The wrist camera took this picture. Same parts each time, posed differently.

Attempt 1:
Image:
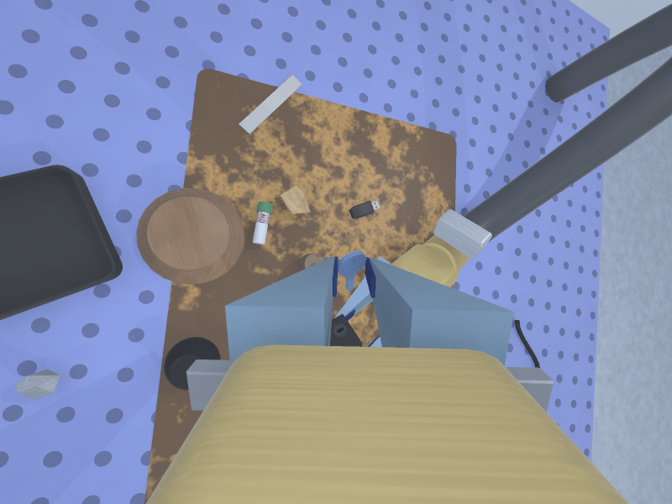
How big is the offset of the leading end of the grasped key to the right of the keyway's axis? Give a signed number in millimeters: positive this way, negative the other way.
6.4

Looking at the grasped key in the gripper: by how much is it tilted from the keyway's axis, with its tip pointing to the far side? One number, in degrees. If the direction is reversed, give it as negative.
0

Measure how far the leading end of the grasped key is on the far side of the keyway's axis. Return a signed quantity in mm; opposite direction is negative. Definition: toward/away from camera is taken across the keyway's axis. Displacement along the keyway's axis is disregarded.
5.5

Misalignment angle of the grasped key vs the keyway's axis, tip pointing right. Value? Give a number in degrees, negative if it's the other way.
0

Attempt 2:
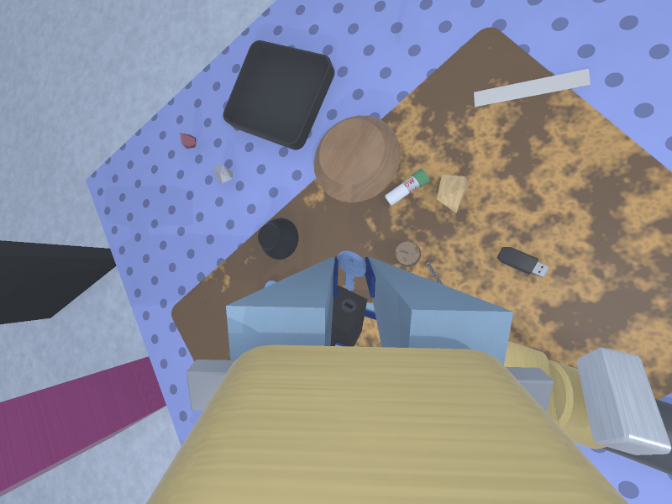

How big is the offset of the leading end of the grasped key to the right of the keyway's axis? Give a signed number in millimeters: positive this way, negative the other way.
0.0

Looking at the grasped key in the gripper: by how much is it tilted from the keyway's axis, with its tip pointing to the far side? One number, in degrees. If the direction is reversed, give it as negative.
0

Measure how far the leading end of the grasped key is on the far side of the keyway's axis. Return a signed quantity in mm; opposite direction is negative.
-0.2

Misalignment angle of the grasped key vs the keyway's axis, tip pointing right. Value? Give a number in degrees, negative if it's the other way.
0

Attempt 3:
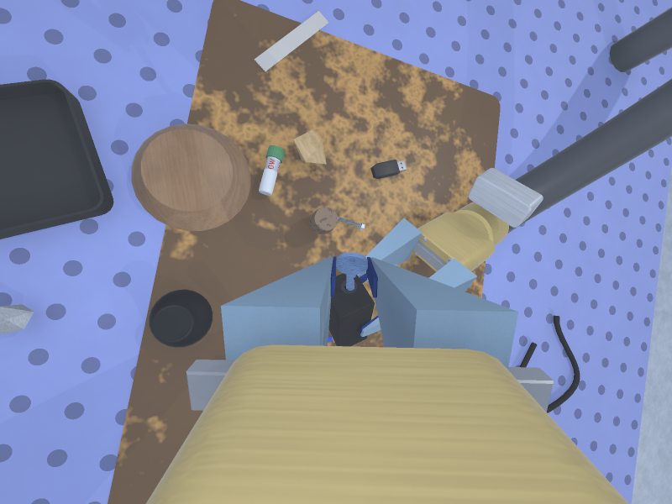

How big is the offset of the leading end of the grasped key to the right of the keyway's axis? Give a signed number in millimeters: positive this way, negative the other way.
1.1

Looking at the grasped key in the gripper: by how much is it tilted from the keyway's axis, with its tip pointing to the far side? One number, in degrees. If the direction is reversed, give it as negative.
0

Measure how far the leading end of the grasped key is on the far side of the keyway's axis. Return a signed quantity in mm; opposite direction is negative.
-3.1

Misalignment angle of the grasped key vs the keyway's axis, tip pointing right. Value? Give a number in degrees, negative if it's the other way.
0

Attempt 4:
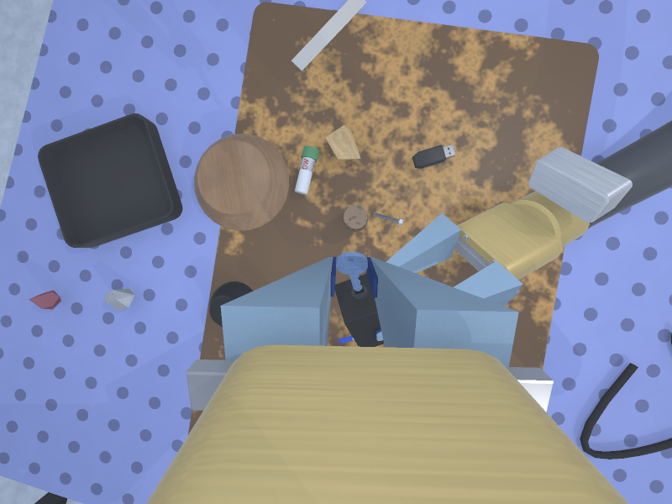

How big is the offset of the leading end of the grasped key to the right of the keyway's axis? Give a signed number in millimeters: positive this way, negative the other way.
-0.3

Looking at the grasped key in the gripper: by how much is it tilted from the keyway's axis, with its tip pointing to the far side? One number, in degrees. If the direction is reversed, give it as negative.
-3

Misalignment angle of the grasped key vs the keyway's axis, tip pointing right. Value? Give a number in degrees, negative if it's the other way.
-4

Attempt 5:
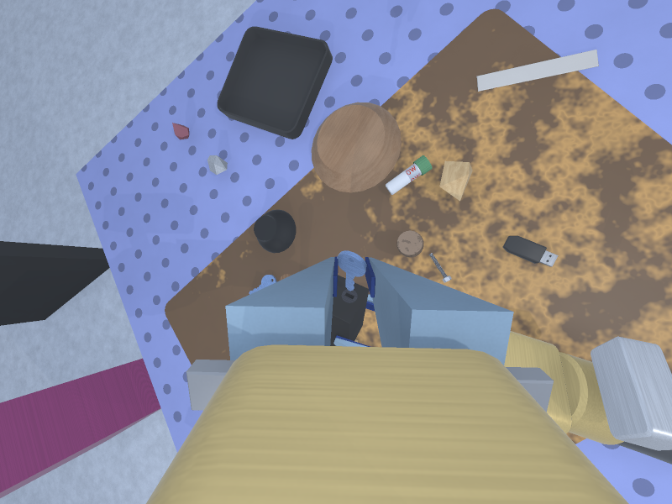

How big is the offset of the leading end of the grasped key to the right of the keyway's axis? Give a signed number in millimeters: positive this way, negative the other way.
-0.1

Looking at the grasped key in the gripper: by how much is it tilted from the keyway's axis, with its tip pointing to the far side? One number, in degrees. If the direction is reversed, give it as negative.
0

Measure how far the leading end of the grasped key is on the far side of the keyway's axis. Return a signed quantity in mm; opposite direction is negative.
-0.2

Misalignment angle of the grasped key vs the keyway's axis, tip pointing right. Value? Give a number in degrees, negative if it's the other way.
0

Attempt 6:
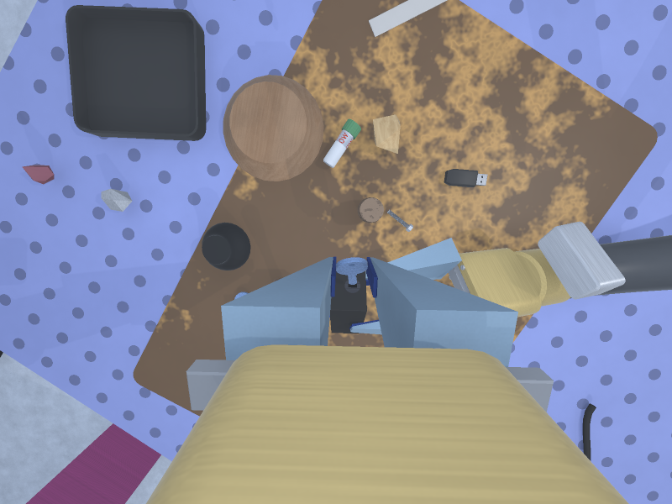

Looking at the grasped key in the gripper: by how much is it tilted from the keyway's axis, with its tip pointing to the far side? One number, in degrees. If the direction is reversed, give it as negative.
4

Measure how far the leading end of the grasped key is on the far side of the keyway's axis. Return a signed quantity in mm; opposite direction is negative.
-1.5

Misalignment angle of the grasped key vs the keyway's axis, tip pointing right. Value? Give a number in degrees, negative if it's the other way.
4

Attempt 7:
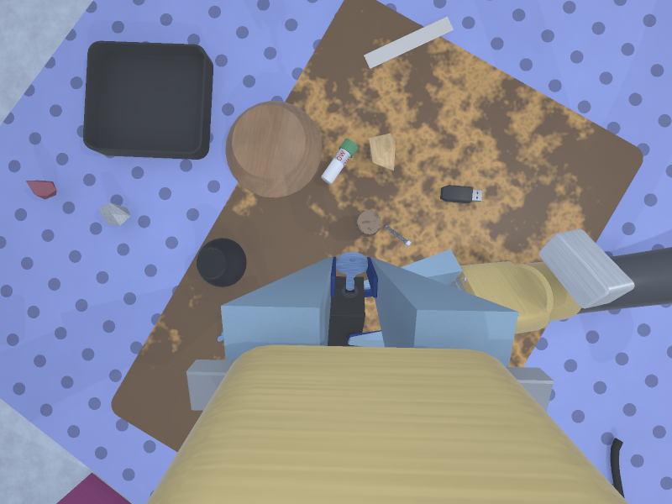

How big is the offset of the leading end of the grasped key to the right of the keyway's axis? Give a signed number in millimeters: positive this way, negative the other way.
0.0

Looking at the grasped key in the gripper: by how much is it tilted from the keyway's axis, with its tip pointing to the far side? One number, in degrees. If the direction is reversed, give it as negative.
0

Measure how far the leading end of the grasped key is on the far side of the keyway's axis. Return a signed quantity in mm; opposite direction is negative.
0.0

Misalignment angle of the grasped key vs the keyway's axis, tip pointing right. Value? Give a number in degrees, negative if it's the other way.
0

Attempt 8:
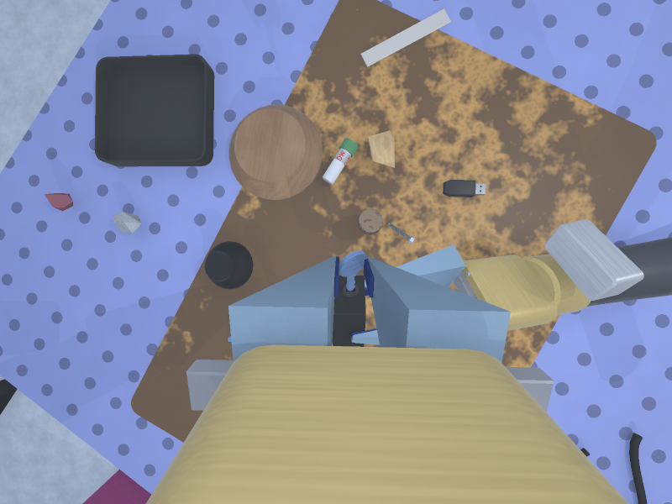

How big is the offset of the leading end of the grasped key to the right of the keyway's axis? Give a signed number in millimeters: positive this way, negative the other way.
0.1

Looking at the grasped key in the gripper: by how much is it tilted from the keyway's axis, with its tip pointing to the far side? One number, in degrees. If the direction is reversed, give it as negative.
0

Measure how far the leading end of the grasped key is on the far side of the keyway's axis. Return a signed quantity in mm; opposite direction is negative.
-2.3

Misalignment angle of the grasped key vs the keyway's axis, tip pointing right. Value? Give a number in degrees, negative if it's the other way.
-3
